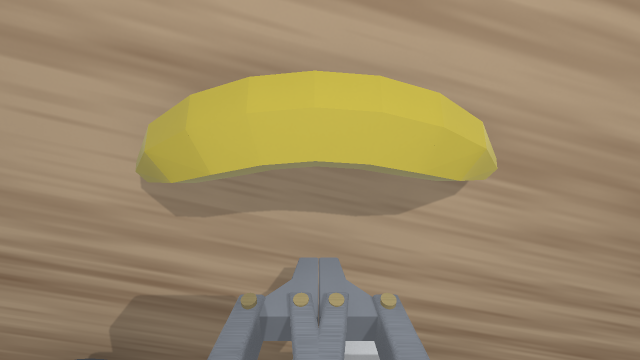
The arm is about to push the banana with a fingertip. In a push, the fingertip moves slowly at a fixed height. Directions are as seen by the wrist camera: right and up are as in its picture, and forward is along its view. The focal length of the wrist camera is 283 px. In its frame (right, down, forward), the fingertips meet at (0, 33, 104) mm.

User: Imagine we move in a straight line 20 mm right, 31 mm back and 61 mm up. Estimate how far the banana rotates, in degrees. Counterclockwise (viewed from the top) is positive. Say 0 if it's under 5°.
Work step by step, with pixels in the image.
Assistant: The push goes from (318, 269) to (395, 68).
In the image, it goes mostly up.
The center of mass is at (315, 135).
The push's line passes right of the center of mass.
Pushing up, right of the center of mass, turns it counterclockwise.
Answer: 34
